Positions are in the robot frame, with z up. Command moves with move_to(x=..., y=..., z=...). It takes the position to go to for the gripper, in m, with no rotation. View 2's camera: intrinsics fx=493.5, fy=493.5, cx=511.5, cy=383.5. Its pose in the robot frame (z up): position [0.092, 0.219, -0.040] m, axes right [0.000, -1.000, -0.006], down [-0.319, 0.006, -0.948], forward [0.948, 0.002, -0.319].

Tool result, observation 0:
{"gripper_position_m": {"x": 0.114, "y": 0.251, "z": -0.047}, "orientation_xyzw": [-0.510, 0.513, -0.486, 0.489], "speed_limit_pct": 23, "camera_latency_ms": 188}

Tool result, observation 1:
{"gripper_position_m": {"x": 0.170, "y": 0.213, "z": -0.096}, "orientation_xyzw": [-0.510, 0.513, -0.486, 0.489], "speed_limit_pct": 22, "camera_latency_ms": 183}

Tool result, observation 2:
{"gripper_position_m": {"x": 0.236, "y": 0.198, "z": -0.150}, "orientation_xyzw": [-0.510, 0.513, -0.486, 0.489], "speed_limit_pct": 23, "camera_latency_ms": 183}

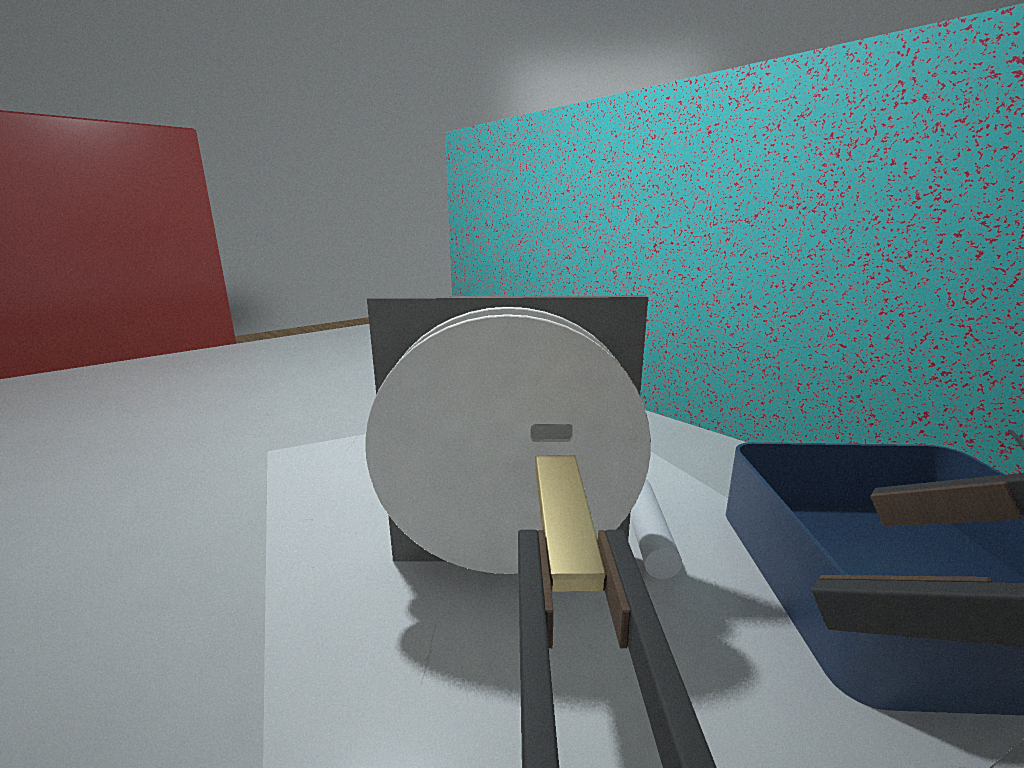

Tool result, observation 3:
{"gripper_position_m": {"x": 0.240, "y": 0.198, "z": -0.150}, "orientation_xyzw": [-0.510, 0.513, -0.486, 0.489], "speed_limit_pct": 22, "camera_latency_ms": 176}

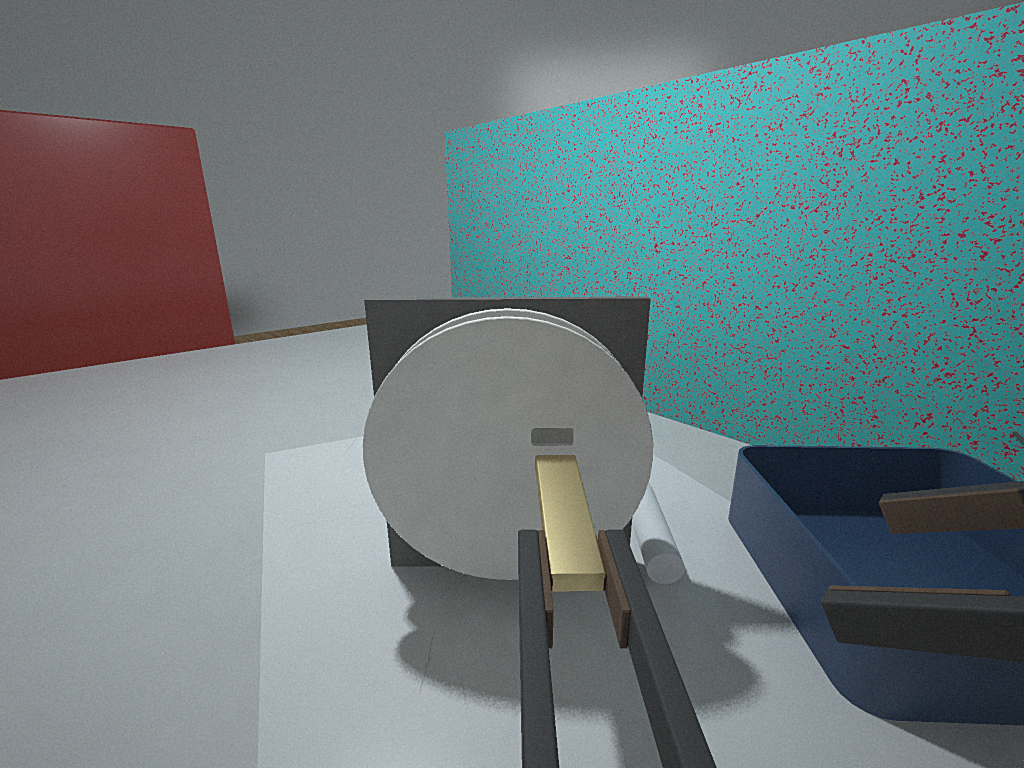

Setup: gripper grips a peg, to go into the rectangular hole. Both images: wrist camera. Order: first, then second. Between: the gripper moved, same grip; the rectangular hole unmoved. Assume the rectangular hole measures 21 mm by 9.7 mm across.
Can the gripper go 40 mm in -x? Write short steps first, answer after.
Now at {"x": 0.240, "y": 0.198, "z": -0.150}
Move by {"x": -0.040, "y": 0.000, "z": 0.000}
x: 0.240 - 0.040 = 0.200
y: 0.198 + 0.000 = 0.198
z: -0.150 + 0.000 = -0.150
Answer: move_to(x=0.200, y=0.198, z=-0.150)
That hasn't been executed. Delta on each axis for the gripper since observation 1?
{"x": 0.070, "y": -0.015, "z": -0.054}
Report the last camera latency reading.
176 ms
